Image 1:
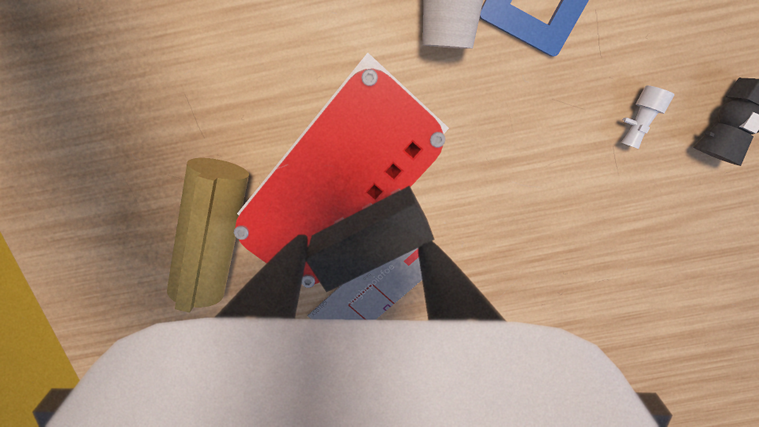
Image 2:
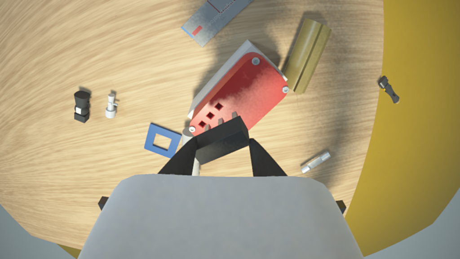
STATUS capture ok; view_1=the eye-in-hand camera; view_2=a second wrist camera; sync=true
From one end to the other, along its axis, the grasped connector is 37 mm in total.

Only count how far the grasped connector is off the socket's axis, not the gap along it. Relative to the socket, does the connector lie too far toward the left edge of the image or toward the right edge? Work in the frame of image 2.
It lies too far toward the right edge.

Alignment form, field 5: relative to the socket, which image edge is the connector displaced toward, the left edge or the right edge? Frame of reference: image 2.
Right edge

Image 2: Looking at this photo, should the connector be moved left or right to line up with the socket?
It should be moved left.

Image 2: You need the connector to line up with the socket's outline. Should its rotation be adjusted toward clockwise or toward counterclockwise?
It should be adjusted toward counterclockwise.

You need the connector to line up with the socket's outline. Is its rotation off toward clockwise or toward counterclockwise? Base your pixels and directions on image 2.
It's off toward clockwise.

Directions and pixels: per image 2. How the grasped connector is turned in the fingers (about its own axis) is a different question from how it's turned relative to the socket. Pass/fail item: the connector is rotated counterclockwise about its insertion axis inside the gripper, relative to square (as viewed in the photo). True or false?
True

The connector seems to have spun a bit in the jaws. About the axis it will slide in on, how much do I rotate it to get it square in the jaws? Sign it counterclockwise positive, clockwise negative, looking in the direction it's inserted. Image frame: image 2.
-29.6°

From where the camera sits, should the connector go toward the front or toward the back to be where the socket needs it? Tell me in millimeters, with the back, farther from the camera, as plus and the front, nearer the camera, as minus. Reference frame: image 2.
+10 mm

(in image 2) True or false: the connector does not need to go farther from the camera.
False
